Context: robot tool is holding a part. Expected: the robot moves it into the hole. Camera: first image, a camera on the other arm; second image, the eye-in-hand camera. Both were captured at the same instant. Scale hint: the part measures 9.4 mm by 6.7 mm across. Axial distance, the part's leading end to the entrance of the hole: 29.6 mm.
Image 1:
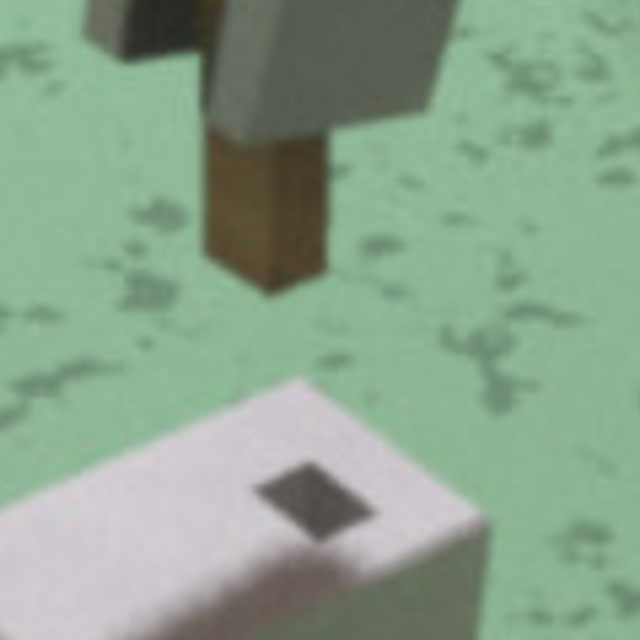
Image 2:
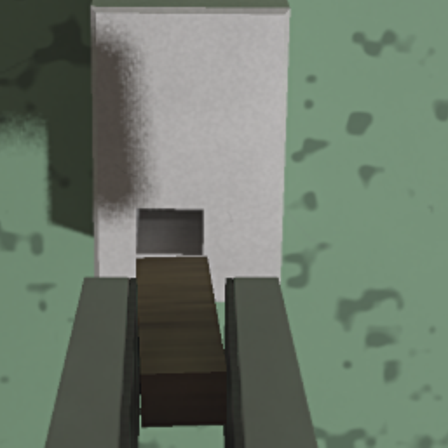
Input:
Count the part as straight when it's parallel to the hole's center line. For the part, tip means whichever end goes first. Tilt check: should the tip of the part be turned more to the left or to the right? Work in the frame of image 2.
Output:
right

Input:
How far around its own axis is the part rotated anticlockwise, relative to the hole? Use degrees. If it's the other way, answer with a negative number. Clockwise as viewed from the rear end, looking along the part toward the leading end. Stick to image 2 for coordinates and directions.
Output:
0

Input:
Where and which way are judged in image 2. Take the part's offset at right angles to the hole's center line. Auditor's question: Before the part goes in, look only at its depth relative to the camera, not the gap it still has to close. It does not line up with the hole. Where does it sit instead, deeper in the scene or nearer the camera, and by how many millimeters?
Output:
Nearer the camera, 7 mm

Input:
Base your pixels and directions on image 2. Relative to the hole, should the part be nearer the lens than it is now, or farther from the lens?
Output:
Farther
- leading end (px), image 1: [265, 264]
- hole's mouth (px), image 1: [314, 501]
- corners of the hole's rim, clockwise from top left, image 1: [248, 488], [311, 459], [381, 513], [318, 544]
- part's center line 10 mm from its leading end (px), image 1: [265, 162]
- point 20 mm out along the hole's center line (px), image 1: [326, 330]
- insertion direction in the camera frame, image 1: [-0.02, 0.73, 0.69]
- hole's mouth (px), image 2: [169, 231]
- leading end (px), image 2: [171, 279]
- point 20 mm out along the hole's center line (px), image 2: [168, 293]
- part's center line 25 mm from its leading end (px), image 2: [182, 386]
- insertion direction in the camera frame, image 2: [0.00, -0.27, 0.96]
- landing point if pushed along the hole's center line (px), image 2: [173, 189]
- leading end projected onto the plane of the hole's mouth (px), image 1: [253, 526]

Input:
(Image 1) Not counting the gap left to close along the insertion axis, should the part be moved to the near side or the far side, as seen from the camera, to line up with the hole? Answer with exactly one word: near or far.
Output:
far

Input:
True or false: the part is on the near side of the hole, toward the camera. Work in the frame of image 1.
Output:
True
